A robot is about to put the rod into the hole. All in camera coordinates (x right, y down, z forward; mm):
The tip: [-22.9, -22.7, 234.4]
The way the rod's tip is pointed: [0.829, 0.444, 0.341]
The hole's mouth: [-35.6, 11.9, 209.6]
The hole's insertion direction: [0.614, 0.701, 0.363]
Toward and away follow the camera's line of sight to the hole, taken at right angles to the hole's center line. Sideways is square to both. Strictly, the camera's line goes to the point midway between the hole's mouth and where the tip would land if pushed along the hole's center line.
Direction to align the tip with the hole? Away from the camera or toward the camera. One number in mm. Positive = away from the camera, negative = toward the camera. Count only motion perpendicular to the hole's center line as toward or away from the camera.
-26.7

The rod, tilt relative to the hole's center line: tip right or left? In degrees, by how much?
Right, 19°

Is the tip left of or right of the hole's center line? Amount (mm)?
Right, 34.7 mm
